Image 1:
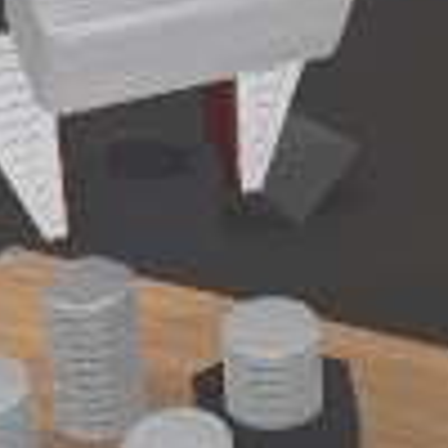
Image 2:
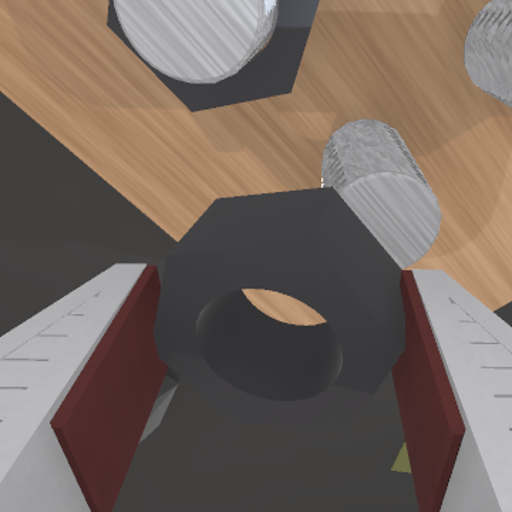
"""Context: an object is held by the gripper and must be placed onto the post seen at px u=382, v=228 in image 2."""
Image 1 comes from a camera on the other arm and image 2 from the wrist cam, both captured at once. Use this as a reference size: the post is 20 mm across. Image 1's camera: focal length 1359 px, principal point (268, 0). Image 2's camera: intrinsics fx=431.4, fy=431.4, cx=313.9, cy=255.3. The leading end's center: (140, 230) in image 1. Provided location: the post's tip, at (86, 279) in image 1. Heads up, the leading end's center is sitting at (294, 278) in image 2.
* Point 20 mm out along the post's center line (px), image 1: (77, 195)
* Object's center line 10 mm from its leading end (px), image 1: (144, 188)
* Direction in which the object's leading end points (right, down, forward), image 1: [-0.11, 0.96, 0.27]
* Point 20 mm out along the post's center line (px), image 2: (403, 301)
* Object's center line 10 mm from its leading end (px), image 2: (280, 316)
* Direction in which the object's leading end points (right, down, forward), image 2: [0.18, -0.53, 0.83]
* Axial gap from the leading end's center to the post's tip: 3.4 mm
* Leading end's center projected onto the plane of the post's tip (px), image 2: (295, 267)
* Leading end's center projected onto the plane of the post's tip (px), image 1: (141, 244)
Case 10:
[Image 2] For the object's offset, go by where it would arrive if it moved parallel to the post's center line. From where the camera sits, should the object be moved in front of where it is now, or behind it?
in front
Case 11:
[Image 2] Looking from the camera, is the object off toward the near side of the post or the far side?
Far side
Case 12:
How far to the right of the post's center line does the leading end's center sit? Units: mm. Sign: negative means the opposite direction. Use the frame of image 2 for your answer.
-15.4
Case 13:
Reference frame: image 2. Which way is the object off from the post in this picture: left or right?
left
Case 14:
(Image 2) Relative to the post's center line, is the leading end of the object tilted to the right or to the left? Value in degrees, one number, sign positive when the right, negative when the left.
10.3
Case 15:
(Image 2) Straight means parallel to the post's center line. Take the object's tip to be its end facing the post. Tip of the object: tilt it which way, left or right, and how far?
10.3° to the left
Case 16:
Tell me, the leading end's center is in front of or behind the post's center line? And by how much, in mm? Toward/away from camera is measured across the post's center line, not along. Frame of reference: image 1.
11.4 mm behind
